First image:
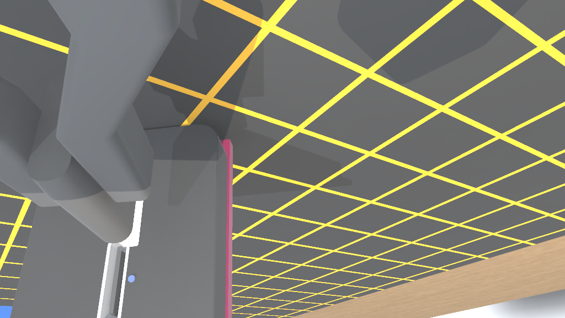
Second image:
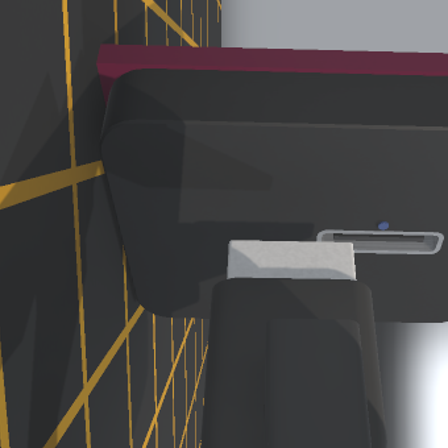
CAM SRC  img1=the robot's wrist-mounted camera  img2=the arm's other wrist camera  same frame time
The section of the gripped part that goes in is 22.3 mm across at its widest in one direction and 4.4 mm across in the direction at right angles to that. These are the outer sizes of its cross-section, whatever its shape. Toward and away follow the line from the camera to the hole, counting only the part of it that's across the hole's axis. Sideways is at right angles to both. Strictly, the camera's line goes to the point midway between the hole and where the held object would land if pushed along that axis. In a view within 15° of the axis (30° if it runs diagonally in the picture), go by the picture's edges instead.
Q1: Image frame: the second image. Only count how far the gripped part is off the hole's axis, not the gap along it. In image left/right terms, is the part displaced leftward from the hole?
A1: Yes

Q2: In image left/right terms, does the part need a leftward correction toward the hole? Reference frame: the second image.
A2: No

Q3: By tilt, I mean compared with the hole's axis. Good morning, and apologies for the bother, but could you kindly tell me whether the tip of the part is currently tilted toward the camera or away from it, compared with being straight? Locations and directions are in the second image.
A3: Away

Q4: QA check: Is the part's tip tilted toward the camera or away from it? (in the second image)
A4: The tip is tilted 5° away from the camera.

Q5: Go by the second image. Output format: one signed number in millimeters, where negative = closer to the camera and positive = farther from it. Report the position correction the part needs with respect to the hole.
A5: 9.8

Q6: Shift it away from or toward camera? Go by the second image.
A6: Away

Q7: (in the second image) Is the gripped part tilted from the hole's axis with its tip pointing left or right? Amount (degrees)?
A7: Left, 1°
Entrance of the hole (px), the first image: [113, 280]
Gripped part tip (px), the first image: [135, 209]
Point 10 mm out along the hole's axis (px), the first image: [96, 271]
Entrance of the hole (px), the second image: [379, 242]
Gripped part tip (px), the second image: [290, 248]
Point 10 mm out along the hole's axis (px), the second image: [383, 283]
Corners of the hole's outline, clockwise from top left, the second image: [322, 232], [440, 235], [434, 251], [320, 249]
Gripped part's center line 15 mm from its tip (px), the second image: [291, 313]
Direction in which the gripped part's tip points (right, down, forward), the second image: [0.00, -0.79, 0.61]
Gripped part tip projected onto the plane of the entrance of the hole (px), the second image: [290, 214]
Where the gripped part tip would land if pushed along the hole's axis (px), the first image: [146, 219]
